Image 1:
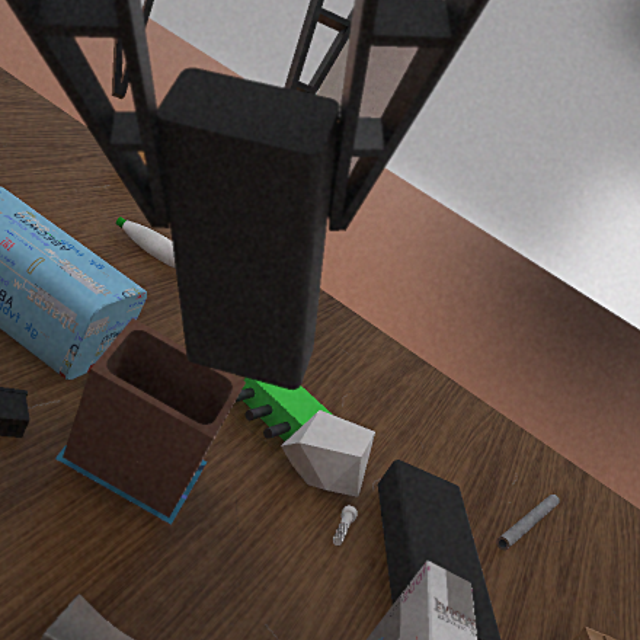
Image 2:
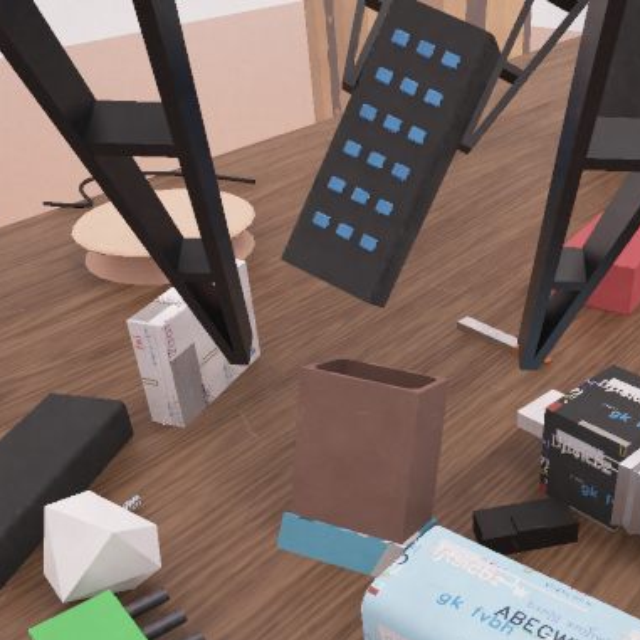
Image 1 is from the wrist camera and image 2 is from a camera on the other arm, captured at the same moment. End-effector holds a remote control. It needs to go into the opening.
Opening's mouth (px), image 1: (171, 375)
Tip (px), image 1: (250, 351)
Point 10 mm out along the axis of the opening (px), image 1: (179, 357)
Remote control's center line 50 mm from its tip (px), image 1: (249, 237)
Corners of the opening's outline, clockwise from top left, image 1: (135, 325), (237, 383), (209, 429), (101, 367)
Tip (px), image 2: (333, 283)
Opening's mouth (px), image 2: (376, 373)
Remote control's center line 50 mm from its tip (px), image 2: (396, 141)
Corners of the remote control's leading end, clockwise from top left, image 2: (277, 257), (298, 265), (385, 308), (370, 304)
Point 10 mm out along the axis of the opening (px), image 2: (379, 344)
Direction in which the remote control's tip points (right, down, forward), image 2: [-0.43, 0.88, 0.17]
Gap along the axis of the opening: 27.1 mm
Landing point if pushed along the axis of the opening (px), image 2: (326, 363)
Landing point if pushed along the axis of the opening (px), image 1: (222, 402)
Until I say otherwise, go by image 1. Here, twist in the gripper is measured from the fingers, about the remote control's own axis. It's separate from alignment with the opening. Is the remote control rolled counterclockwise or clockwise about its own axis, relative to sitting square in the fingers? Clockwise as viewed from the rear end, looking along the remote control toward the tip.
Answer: Clockwise
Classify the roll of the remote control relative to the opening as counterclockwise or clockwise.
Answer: Counterclockwise
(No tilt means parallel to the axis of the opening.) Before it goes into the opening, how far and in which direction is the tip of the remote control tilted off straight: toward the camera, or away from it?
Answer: 12° away from the camera
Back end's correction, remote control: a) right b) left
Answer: a
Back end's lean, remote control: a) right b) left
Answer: b
